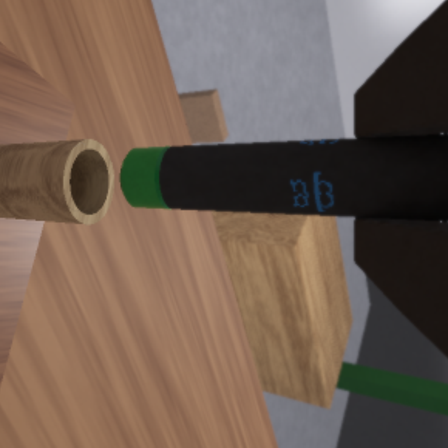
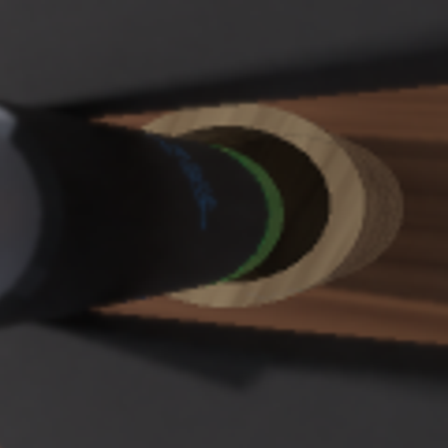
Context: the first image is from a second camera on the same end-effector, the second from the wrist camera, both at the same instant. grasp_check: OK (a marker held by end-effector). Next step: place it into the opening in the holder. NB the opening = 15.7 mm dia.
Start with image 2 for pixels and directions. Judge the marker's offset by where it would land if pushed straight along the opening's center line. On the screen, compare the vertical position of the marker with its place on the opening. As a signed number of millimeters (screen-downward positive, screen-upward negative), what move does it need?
-1.0 mm

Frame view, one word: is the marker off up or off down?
down

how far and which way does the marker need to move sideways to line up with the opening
1.0 mm right

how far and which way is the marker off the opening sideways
1.0 mm left

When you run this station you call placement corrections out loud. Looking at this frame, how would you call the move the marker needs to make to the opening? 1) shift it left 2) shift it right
2
